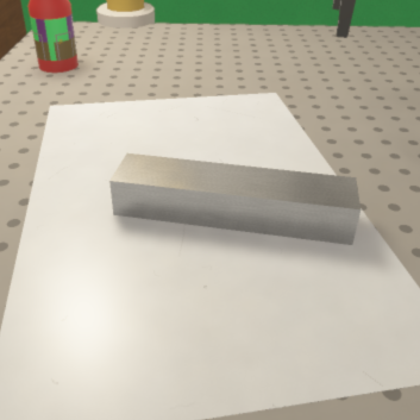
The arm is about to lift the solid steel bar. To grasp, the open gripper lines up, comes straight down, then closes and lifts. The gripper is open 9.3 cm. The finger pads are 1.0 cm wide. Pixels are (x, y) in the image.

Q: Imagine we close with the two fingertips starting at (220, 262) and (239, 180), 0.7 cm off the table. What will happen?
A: It's held firmly, and lifts cleanly.
